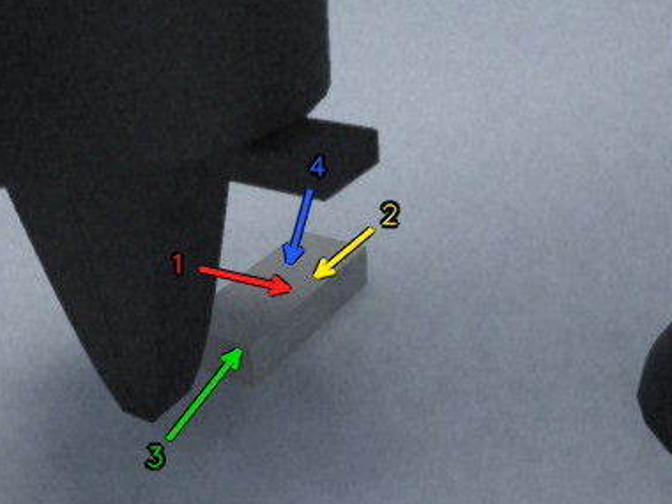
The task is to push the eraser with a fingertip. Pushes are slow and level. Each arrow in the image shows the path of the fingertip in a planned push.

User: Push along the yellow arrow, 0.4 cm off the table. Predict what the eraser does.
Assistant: It slides along with almost no turn.
